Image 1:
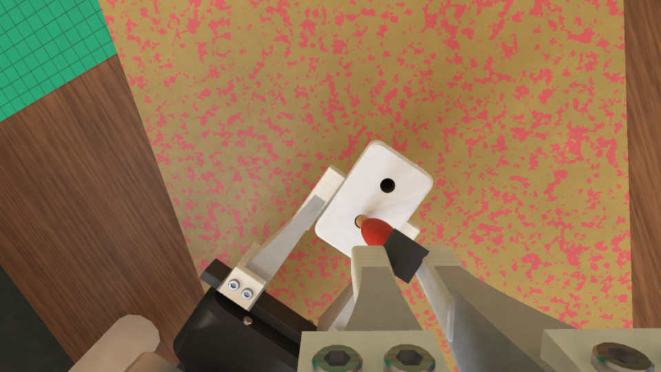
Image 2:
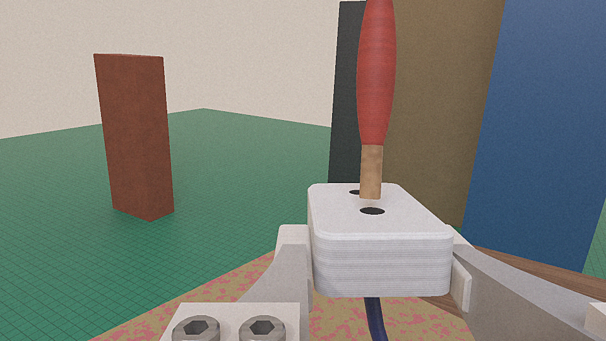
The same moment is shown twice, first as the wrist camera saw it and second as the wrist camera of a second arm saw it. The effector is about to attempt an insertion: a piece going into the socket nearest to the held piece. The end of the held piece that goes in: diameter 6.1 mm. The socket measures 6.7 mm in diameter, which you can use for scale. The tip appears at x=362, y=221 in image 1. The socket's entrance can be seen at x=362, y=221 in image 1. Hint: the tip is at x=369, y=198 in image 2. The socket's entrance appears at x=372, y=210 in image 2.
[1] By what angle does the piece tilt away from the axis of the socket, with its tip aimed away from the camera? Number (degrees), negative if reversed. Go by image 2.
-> -11

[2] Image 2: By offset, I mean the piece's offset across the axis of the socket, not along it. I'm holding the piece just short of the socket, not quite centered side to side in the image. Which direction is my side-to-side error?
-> Leftward.

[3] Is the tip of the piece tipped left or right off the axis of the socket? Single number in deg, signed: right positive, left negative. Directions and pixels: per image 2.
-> -1

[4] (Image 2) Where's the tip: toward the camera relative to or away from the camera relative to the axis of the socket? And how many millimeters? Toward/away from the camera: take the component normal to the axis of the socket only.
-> 1.0 mm away

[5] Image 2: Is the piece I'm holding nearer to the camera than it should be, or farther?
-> It's farther than it should be.

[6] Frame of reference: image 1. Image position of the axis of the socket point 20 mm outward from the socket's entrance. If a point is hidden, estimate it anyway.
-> x=362, y=234

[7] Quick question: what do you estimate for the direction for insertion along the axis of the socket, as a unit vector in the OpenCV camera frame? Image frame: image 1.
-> [0.07, -0.18, 0.98]

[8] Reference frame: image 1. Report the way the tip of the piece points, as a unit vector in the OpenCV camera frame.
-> [-0.09, -0.05, 0.99]

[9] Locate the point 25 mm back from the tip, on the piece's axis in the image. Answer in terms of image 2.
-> x=374, y=112

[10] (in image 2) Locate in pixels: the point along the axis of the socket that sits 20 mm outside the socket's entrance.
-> x=374, y=141

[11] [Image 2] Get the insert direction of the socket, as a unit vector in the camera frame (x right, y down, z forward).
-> [0.00, 0.98, 0.19]

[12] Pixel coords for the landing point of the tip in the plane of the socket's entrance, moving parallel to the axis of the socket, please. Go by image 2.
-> x=369, y=209

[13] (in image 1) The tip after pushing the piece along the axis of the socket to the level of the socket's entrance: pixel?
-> x=362, y=219

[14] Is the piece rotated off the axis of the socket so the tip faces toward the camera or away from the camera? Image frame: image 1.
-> away

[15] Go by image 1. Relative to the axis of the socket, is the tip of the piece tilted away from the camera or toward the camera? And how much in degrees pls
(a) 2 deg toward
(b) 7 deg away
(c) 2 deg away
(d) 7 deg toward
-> b
